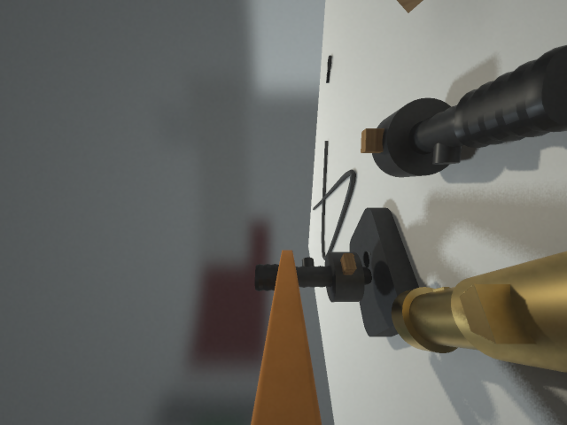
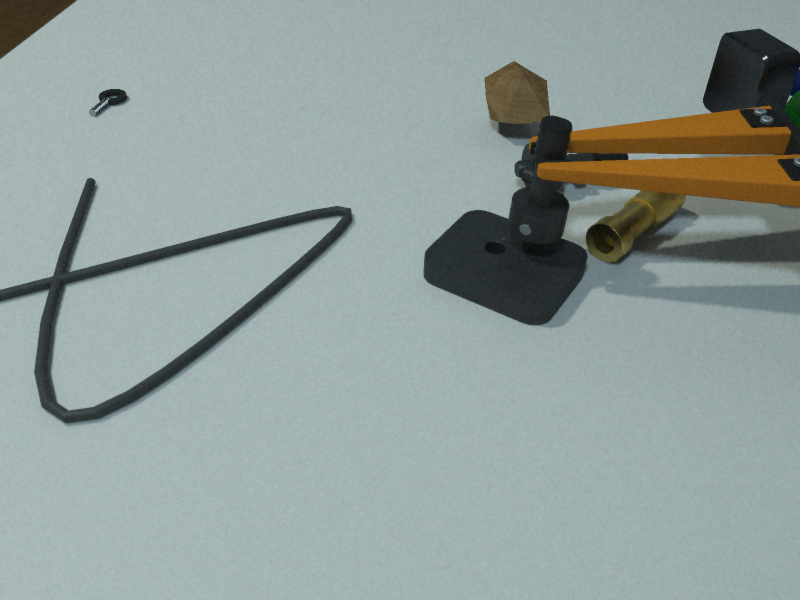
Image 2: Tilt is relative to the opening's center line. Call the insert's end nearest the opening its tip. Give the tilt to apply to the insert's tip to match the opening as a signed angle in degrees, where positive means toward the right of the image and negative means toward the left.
+2°

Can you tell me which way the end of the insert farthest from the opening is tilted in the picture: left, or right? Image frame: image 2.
Right

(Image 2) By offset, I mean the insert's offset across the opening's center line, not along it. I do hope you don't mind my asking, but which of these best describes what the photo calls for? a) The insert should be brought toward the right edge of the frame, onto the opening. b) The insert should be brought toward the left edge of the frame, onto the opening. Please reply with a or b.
b

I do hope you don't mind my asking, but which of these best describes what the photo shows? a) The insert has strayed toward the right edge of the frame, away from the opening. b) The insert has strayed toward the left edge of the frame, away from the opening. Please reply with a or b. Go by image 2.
a

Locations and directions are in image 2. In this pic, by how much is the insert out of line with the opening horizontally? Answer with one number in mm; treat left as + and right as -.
-17.6 mm

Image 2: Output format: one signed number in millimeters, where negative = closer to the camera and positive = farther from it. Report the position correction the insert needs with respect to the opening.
-4.0

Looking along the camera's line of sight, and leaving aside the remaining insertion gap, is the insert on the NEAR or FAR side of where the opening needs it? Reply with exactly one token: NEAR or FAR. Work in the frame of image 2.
FAR
